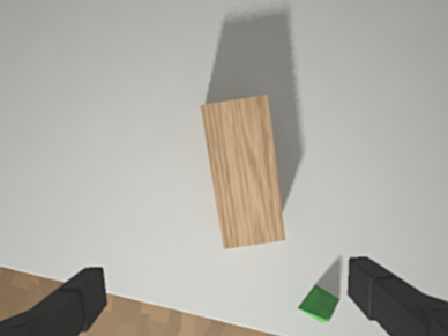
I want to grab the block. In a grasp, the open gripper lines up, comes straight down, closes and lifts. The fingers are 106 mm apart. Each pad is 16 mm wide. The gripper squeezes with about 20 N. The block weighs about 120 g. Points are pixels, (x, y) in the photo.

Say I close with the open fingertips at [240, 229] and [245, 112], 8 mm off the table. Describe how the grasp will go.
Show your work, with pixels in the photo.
Way in: a finger hits the block at [231, 239].
Answer: A finger hits the block on the way in.
